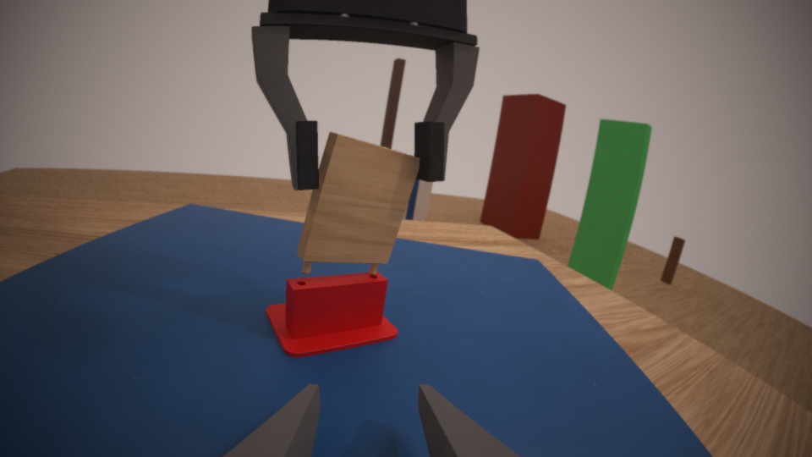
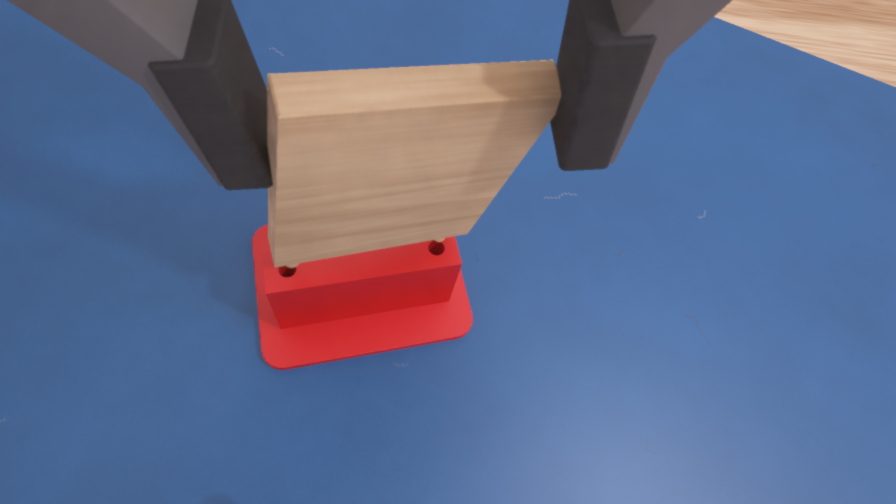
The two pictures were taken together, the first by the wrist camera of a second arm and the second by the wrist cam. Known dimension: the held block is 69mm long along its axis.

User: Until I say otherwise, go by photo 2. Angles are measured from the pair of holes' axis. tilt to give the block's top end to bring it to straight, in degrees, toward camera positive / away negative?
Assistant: -3°
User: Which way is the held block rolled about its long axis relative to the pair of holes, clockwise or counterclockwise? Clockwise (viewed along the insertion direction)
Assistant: Counterclockwise
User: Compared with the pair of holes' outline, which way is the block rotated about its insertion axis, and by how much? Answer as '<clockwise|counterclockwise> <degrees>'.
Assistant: counterclockwise 5
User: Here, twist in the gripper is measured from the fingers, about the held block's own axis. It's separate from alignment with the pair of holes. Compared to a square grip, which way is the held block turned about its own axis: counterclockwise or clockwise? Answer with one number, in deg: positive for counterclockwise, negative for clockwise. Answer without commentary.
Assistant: 14
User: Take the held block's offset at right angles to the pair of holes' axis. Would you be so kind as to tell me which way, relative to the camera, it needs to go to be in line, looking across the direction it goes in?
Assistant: Toward the camera
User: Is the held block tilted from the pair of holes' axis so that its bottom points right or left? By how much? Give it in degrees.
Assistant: 9° left
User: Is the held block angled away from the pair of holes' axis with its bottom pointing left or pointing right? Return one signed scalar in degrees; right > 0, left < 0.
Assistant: -9
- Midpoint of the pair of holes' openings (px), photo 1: [338, 280]
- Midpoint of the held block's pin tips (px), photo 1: [340, 273]
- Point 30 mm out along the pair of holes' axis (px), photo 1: [344, 225]
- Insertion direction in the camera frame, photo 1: [-0.16, 0.96, 0.25]
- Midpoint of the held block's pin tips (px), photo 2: [368, 248]
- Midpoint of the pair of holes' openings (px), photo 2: [364, 258]
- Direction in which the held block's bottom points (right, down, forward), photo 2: [-0.28, 0.39, 0.88]
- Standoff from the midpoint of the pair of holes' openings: 3.1 mm
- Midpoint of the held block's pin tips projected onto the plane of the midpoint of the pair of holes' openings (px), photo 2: [368, 253]
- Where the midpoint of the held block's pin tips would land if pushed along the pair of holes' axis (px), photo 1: [340, 278]
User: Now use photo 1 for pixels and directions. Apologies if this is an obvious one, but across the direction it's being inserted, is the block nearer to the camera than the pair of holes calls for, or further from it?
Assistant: further
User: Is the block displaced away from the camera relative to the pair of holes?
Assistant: Yes
